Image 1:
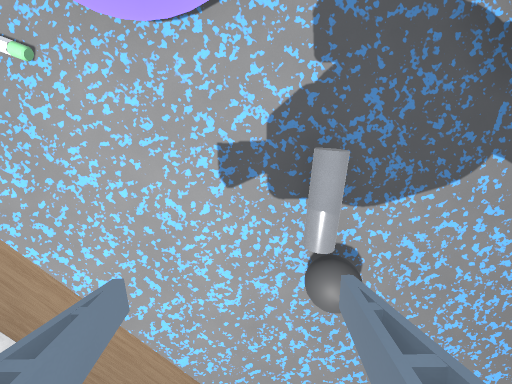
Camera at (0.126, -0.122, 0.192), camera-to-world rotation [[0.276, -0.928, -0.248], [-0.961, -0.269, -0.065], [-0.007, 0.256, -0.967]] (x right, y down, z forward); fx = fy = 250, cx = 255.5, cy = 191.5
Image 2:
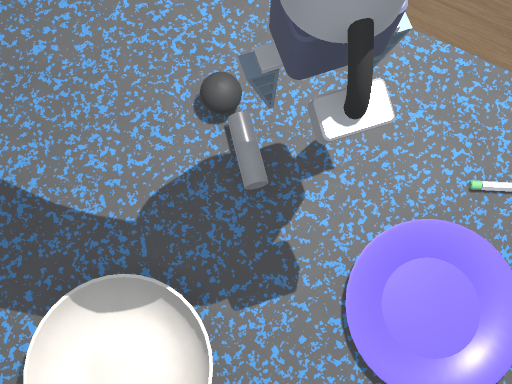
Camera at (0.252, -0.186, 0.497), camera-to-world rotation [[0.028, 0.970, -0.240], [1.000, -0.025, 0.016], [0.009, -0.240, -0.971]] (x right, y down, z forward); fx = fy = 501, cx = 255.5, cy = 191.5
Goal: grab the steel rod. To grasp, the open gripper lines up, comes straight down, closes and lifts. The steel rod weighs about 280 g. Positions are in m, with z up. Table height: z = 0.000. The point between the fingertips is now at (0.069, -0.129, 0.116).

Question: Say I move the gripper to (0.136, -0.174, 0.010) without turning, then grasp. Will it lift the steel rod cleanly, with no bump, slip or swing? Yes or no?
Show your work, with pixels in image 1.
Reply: Open fingertips: (278, 135) and (385, 132)
Their height above the table: 0.010 m
Way in: clear.
Between the pads: nothing. They close 0.003 m to the side of it.
Answer: No
